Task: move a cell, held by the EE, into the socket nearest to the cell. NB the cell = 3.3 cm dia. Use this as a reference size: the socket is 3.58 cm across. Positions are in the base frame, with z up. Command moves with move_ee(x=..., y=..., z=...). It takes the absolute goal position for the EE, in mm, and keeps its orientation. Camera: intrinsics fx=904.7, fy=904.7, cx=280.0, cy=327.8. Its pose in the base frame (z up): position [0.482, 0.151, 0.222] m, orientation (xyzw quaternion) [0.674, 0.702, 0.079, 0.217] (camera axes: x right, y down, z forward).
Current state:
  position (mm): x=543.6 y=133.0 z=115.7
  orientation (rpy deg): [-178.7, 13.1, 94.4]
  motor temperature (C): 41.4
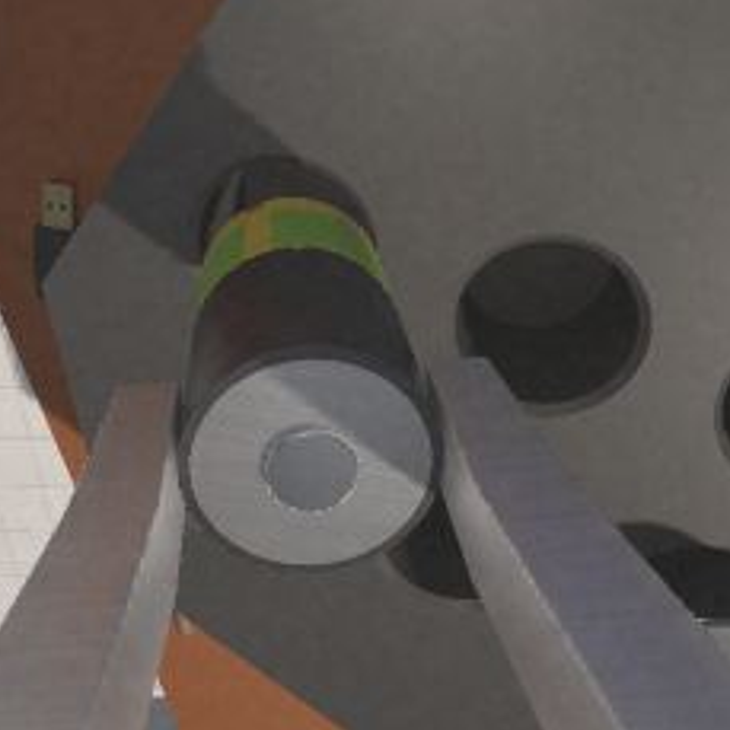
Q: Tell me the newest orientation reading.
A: [-178.7, 13.1, 94.4]
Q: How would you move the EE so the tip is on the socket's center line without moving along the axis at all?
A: move_ee(x=544.1, y=127.1, z=115.7)
